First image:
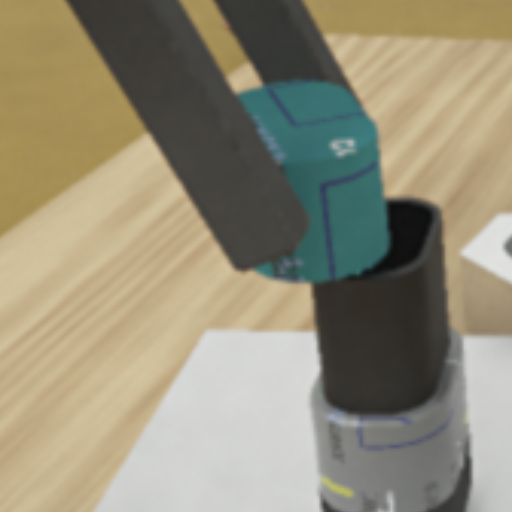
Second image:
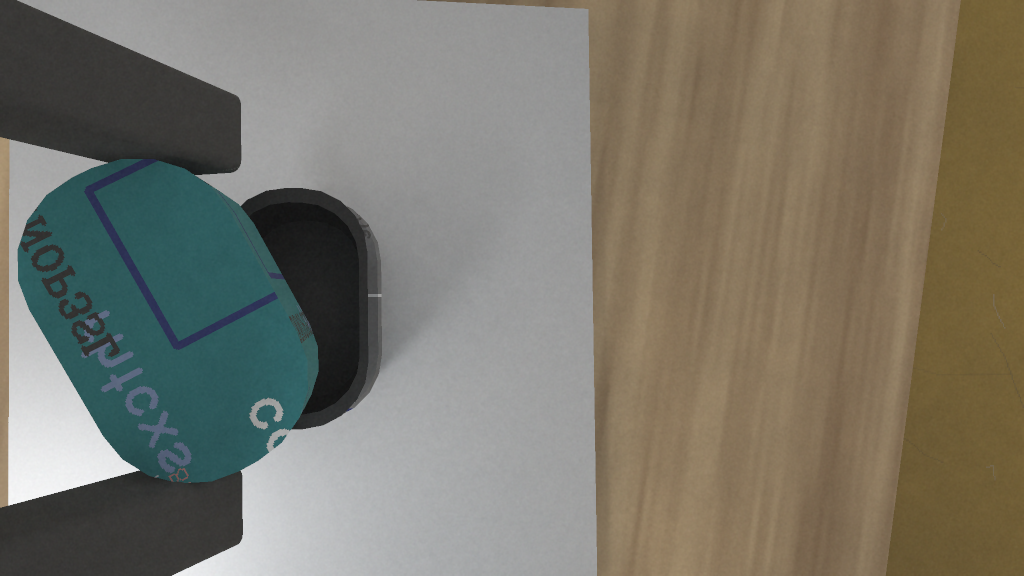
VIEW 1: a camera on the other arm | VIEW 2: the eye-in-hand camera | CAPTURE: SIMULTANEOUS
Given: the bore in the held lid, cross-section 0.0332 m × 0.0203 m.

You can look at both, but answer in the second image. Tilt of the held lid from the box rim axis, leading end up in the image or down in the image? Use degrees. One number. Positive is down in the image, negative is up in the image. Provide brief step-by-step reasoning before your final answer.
Leading end at (203, 315)
10 mm back along its center line: (186, 318)
If it were straight, that would be at (186, 315)
The difference has a component of 2.5 px down in the image
At about 8.51 px/mm, that's 2.5 / 8.51 = 0.3 mm
Its back end leans asin(0.3 / 10) = 2° that way, so its leading end points up in the image
So: -2
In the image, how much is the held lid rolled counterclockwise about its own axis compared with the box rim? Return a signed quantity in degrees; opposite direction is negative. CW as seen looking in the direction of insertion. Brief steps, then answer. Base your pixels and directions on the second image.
Across its leading end, its midline runs from (134, 193) to (270, 433)
Matched to the box rim, that would run from (202, 178) to (204, 451)
So it's rolled about 28° counterclockwise
So: 28
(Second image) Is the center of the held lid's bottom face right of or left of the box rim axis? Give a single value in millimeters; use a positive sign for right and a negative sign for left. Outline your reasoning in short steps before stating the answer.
Leading end at (203, 315), box rim at (294, 308)
Gap along the axis ≈ 0.6 mm
Pushed straight on, it lands at (204, 315)
Its miss has a component of 90.3 px left
Scale that way ≈ 7.91 px/mm
Offset = 90.3 / 7.91 = 11.4 mm
So: -11.4
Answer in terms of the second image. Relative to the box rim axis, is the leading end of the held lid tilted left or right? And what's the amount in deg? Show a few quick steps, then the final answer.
Leading end at (203, 315)
10 mm back along its center line: (186, 318)
If it were straight, that would be at (186, 315)
The difference has a component of 0.1 px left
At about 8.95 px/mm, that's 0.1 / 8.95 = 0.0 mm
Its back end leans asin(0.0 / 10) = 0° that way
So: 0°
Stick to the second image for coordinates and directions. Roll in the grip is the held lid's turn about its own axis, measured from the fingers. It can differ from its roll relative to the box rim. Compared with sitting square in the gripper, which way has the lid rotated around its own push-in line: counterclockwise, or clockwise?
It has rotated counterclockwise, by 28 degrees.
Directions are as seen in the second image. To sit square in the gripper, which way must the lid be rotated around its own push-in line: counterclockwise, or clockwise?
It must be rotated clockwise, by 28 degrees.
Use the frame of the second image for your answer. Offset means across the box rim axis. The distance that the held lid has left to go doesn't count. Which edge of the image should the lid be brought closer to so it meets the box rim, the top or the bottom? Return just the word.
top
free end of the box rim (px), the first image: (376, 235)
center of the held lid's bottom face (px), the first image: (306, 233)
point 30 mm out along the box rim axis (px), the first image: (361, 56)
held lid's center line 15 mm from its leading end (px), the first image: (296, 148)
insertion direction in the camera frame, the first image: [0.07, 0.90, 0.42]
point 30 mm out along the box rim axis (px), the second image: (268, 307)
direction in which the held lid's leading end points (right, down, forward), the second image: [-0.17, 0.00, 0.99]
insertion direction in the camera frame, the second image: [-0.17, 0.03, 0.98]
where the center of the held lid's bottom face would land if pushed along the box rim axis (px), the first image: (307, 237)
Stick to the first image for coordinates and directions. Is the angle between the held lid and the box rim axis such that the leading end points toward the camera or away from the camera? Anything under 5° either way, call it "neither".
neither
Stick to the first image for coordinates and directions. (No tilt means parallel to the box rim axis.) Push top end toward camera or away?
away
